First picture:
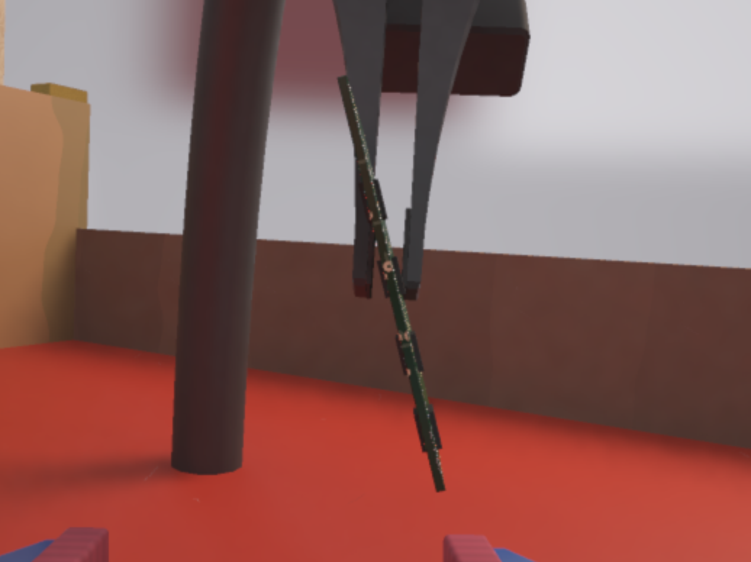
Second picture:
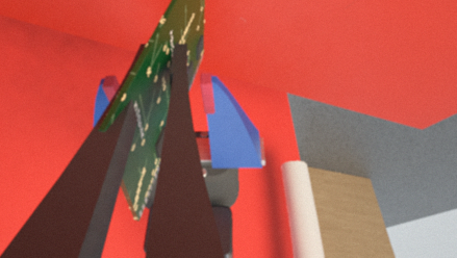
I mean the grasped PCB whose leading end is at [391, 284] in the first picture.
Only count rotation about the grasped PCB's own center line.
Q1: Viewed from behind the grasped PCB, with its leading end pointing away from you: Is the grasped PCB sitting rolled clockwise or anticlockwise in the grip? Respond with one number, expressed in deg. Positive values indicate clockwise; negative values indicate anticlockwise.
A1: 17

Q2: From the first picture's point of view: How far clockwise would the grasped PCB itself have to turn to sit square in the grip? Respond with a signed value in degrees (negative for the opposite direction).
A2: 17

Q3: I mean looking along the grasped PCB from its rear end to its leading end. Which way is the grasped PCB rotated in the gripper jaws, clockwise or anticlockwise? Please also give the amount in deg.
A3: Clockwise, 17°

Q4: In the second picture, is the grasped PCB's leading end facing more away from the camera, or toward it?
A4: Away
